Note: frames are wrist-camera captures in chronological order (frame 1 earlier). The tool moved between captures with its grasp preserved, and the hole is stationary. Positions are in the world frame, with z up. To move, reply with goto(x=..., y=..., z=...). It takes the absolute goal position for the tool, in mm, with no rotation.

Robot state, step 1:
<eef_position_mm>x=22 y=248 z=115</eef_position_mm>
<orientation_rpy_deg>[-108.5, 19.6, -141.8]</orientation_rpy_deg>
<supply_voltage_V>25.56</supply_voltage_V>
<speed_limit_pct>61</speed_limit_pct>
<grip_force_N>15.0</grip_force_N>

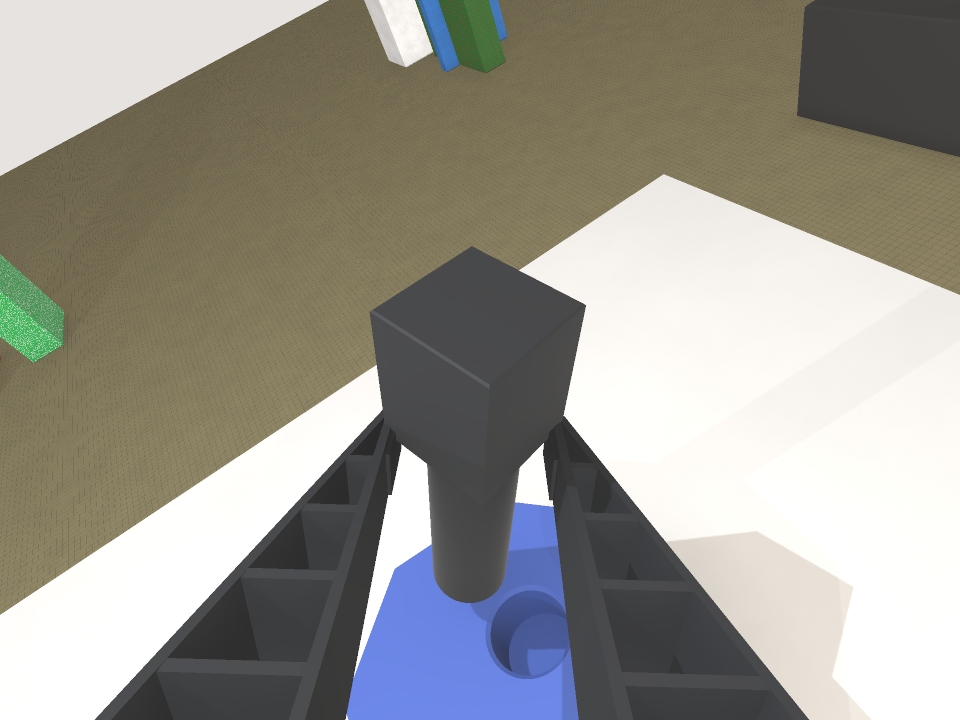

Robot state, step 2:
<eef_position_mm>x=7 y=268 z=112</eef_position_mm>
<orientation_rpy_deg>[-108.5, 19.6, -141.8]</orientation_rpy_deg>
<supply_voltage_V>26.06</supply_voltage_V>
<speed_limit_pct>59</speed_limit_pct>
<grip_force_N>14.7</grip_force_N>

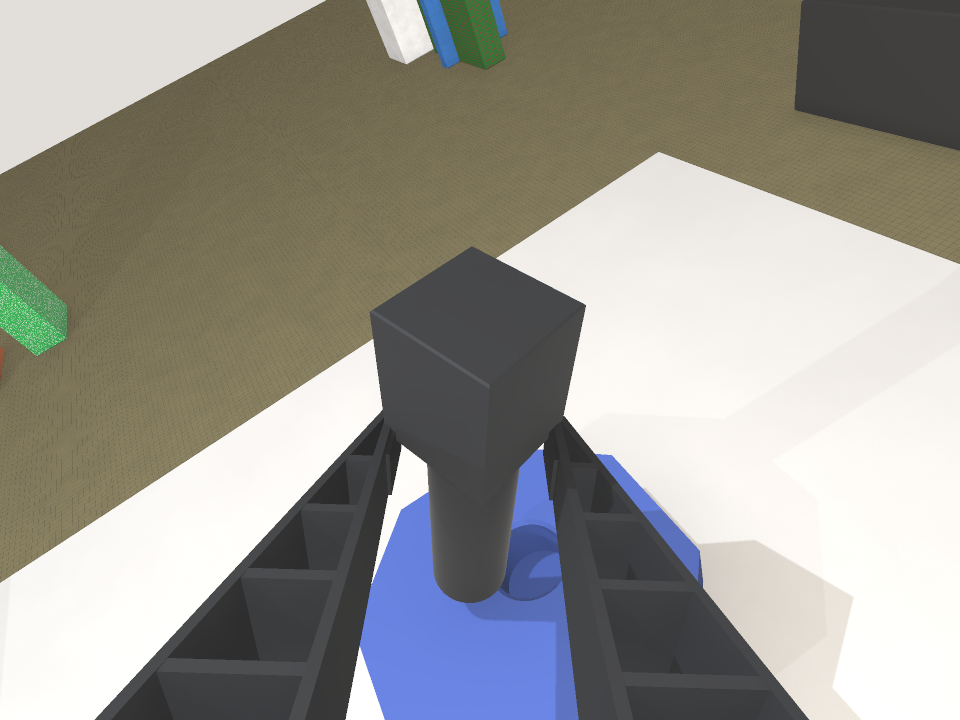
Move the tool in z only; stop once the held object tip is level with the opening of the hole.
goto(x=7, y=268, z=99)
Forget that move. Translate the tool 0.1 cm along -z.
goto(x=7, y=268, z=111)
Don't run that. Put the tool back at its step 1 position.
goto(x=22, y=248, z=115)
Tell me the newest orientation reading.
[-108.5, 19.6, -141.8]
